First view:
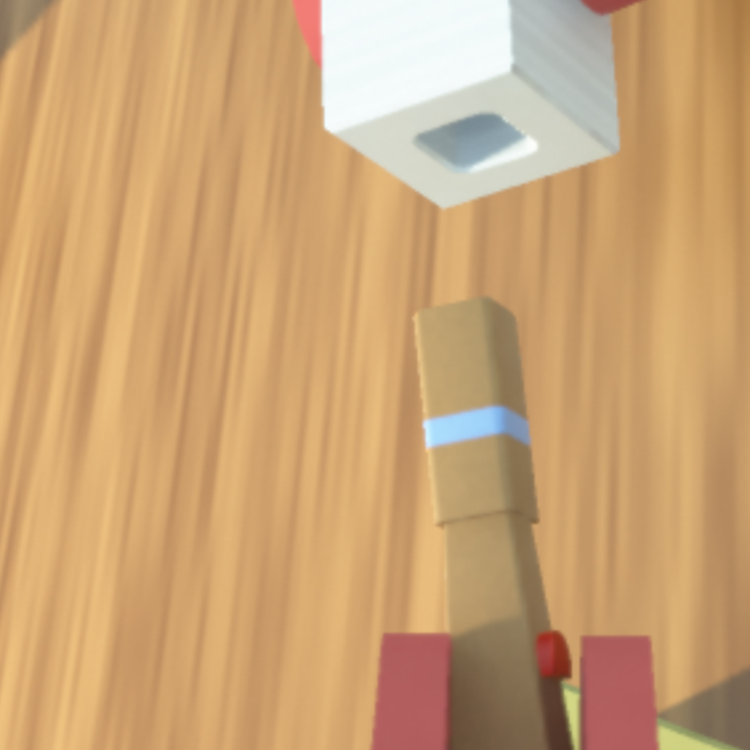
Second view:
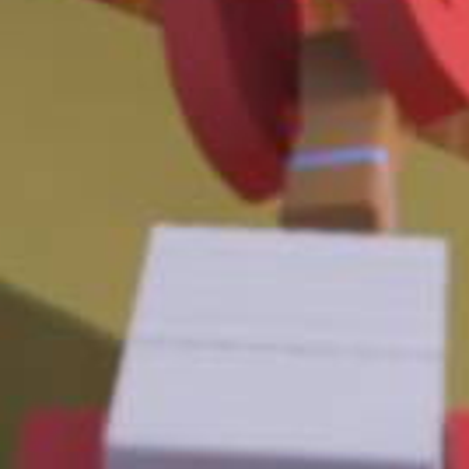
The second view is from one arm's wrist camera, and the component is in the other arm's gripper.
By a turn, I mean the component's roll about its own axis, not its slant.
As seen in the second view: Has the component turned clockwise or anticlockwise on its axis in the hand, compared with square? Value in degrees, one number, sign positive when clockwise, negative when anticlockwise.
20

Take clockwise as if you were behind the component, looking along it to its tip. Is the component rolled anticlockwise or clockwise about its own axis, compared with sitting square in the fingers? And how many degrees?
Anticlockwise, 20°

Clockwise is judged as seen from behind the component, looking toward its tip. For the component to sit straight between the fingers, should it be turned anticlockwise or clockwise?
Clockwise
